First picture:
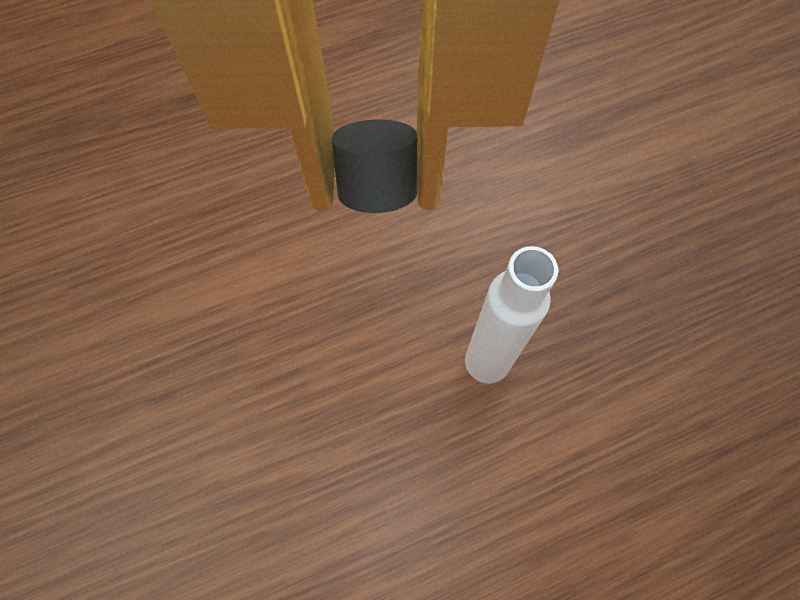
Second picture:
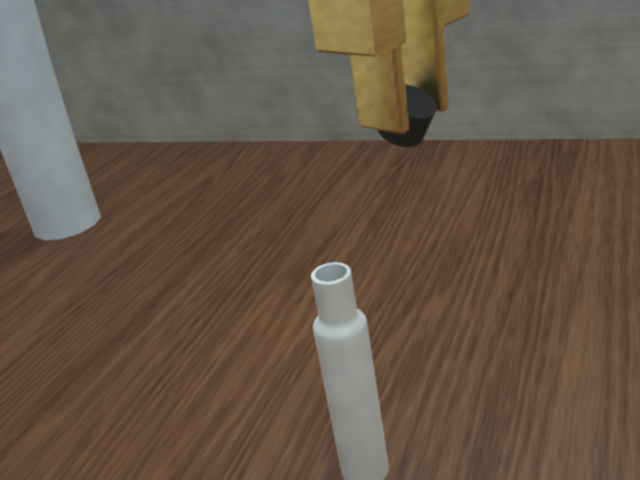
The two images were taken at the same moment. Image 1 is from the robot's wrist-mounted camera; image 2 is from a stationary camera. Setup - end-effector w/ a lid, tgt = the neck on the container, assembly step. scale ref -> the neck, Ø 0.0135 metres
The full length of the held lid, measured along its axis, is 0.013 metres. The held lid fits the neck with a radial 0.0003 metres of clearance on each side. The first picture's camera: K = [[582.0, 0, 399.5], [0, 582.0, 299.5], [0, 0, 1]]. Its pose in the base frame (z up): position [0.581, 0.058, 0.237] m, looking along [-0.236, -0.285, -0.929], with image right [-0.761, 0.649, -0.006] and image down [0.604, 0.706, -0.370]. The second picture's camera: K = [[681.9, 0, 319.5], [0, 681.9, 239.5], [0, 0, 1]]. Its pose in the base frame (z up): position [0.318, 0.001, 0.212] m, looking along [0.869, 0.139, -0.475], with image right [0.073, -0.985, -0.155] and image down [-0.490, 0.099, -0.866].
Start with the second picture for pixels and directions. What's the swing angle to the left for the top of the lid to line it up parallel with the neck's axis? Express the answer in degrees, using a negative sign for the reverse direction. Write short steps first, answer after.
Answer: Bottom at [399, 130]
10 mm back along its center line: [409, 108]
If it were straight, that would be at [396, 102]
The difference has a component of 11.1 px to the right
At about 3.01 px/mm, that's 11.1 / 3.01 = 3.7 mm
Its top leans asin(3.7 / 10) = 22° that way, so its bottom points to the left
Answer: 22
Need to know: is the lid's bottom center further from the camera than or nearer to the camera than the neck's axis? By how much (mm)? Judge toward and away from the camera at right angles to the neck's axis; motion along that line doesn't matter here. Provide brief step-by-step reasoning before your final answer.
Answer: The second picture: bottom at [399, 130], neck at [330, 272]
The first picture: bottom at [377, 193], neck at [533, 267]
Let g be the gap along the axis, d the offset away from the second picture's camera, and s the offset to the right in the second picture
s ≈ 29.6 mm
In the second picture it looks 44.0 mm out along the axis: 0.85 g + 0.52 d - 0.04 s = 44.0
In the first picture it looks 0.5 mm out along the axis: 0.46 g - 0.85 d + 0.26 s = 0.5
Solving: g = 36.0 mm, d = 28.0 mm
Answer: 28.0 mm further
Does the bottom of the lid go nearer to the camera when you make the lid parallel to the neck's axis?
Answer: yes
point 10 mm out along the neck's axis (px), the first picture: [541, 251]
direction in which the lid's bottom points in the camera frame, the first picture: [0.03, 0.78, 0.62]
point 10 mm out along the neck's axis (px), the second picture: [326, 247]
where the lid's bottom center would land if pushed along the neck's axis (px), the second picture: [409, 222]
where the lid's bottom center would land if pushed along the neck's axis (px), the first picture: [383, 264]
